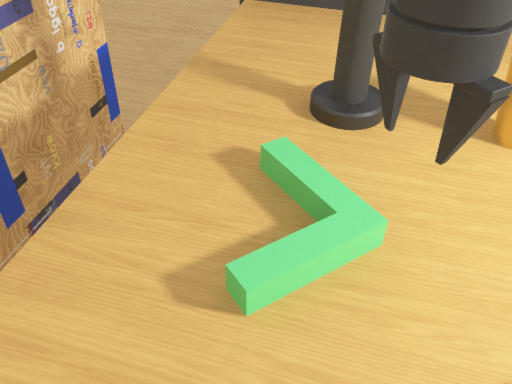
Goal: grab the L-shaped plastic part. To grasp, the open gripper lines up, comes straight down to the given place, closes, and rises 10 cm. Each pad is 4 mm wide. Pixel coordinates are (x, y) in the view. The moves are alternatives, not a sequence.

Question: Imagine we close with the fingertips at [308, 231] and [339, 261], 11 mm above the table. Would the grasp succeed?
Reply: Yes.

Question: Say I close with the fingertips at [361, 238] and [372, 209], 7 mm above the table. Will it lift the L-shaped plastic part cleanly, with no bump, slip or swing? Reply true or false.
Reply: false

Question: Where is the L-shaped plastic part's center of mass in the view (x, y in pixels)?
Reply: [308, 218]

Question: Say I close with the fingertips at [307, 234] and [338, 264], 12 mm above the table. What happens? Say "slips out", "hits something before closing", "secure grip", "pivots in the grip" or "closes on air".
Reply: secure grip

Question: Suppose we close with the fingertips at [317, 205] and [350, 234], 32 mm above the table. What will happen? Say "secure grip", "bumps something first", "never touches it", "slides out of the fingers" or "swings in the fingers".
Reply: never touches it

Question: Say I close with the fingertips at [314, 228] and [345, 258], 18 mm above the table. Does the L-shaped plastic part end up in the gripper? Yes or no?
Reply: Yes

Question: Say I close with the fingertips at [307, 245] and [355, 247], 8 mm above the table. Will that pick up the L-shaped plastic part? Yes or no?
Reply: No
